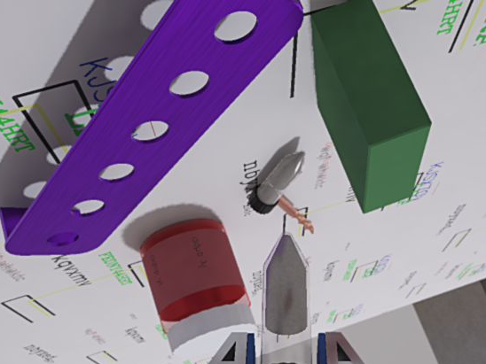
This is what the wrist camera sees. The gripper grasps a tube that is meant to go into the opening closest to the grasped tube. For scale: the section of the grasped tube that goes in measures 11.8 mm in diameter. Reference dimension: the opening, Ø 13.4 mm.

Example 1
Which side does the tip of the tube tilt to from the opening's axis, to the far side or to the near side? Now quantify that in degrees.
21° to the far side
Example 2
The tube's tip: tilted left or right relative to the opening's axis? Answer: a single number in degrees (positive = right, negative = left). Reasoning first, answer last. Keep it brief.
Tip at (286, 235)
30 mm back along its center line: (286, 336)
If it were straight, that would be at (326, 342)
The difference has a component of 33.7 px left
At about 4.17 px/mm, that's 33.7 / 4.17 = 8.1 mm
Its back end leans asin(8.1 / 30) = 16° that way, so its tip points right
Final answer: 16
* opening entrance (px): (236, 28)
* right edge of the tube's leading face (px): (291, 234)
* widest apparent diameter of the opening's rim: 46 px
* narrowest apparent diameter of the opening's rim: 31 px
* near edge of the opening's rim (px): (231, 13)
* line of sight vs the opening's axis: 52°
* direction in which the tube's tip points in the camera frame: [-0.01, -0.82, 0.58]
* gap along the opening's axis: 65.5 mm
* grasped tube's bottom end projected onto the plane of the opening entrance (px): (211, 37)
